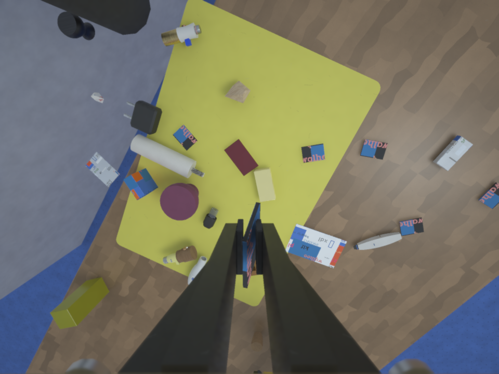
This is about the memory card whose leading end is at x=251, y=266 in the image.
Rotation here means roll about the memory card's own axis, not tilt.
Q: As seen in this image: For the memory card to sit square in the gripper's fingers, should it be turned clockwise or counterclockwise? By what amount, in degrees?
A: counterclockwise, 14 degrees
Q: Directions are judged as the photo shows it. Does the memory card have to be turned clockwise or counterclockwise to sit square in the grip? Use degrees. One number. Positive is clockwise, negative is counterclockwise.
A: -14
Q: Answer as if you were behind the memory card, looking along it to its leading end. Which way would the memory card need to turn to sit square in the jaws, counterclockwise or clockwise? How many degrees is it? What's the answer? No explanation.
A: counterclockwise, 14 degrees
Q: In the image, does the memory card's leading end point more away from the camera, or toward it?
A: away
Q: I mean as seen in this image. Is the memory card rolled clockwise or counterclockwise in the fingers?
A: clockwise
